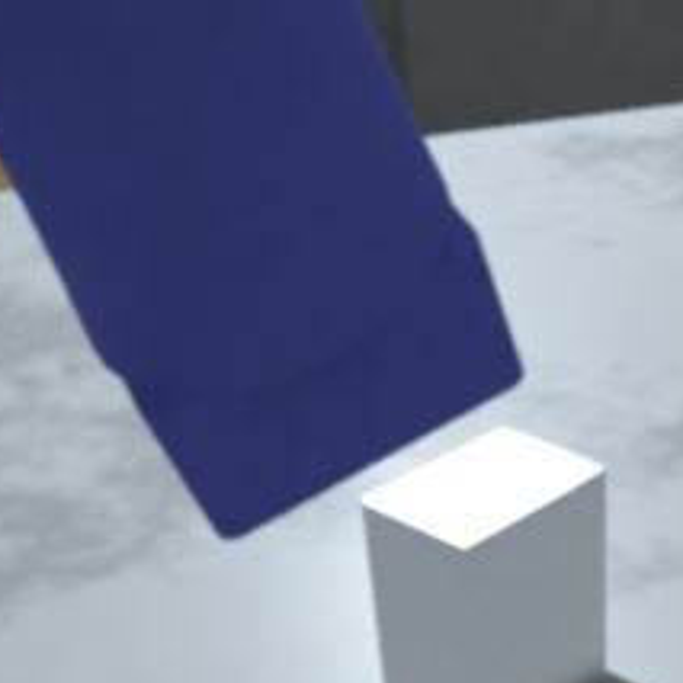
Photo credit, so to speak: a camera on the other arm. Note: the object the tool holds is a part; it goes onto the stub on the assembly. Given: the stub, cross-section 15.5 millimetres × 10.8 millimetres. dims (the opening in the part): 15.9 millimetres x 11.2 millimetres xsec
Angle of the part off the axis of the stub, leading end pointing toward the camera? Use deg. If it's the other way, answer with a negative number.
-16
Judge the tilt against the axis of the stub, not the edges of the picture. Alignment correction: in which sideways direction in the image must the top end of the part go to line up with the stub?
Right
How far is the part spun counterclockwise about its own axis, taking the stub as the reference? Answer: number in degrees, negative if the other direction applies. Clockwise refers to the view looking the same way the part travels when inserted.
-24
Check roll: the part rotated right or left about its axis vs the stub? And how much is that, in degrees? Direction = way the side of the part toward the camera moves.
24° left
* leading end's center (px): (330, 390)
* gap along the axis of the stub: 8 mm
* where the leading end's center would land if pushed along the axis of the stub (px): (343, 488)
